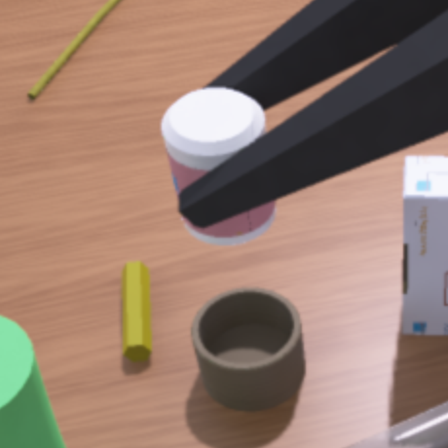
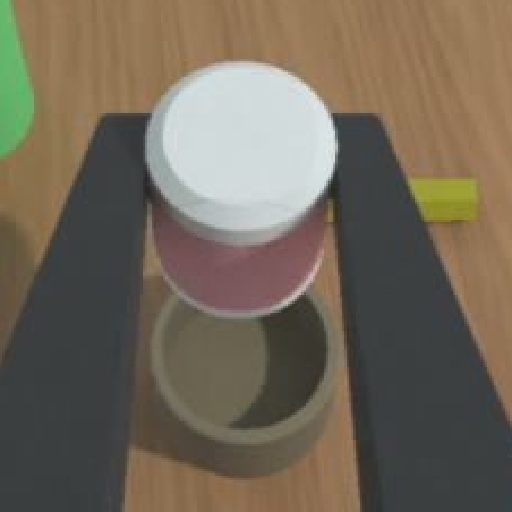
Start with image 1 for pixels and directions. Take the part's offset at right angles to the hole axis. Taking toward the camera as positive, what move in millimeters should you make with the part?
-1 mm
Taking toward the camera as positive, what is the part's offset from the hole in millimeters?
1 mm
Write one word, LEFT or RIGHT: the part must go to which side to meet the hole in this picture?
LEFT
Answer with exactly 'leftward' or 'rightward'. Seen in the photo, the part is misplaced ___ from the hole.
rightward
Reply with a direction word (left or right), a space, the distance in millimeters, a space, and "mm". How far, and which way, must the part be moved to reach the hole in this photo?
left 1 mm
